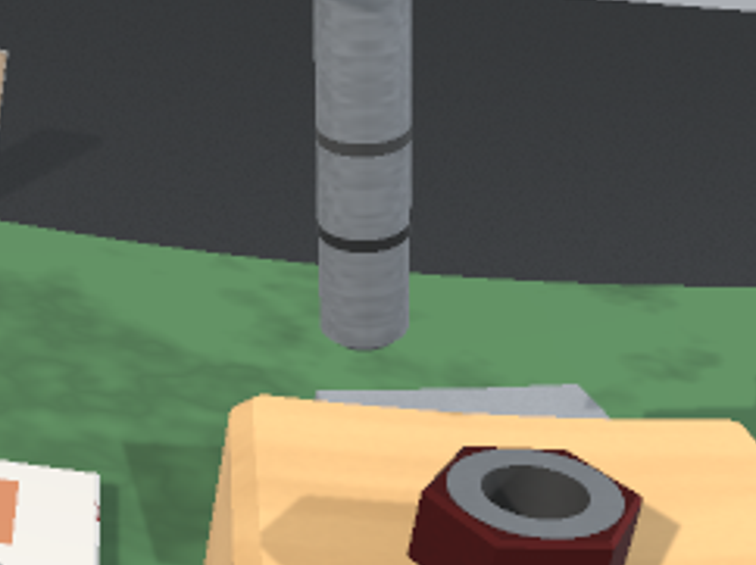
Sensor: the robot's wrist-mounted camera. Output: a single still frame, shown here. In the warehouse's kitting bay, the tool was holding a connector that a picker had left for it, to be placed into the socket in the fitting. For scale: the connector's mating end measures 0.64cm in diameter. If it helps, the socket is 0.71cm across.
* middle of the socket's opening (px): [535, 492]
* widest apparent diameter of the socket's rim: 111 px
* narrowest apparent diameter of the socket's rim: 52 px
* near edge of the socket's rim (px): [533, 519]
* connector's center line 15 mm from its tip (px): [363, 156]
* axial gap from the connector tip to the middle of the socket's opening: 3 mm
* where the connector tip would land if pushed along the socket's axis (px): [357, 374]
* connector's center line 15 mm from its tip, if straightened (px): [399, 146]

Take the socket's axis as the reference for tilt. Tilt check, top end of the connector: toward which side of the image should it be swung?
Right

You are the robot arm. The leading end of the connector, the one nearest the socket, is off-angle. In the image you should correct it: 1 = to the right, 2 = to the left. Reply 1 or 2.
2

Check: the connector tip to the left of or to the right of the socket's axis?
left

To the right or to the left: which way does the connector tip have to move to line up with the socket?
right

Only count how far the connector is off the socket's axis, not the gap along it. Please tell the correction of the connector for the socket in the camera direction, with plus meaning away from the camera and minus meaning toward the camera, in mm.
-13 mm

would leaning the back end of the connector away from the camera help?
yes

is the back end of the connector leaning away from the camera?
no
